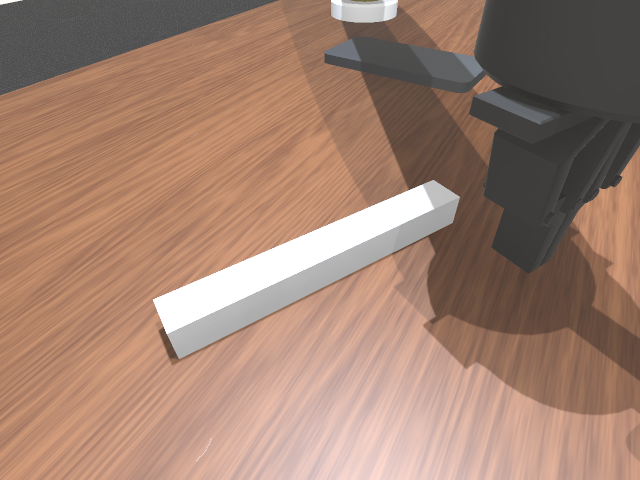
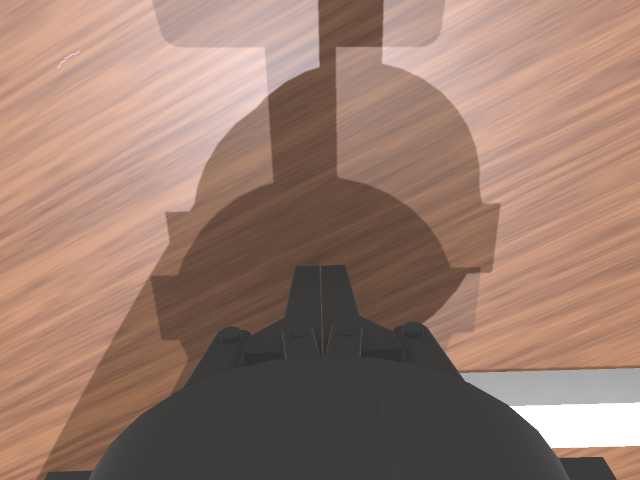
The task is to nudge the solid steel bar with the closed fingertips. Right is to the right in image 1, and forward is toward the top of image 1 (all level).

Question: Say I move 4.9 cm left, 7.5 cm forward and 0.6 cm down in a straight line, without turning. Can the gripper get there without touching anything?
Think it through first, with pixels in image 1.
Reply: Path of the gripper's tip: (519, 253) to (384, 173)
Height above the table: 1.3 cm to 0.6 cm
After 3.1 cm, a finger hits the solid steel bar at (452, 199).
Answer: No.
